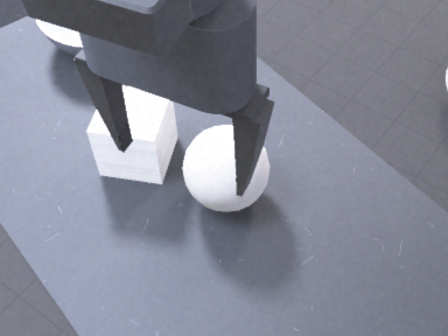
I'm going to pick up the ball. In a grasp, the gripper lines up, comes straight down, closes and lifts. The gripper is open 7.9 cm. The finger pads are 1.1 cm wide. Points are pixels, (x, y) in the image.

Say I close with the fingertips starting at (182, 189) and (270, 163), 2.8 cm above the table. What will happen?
It's held firmly, and lifts cleanly.
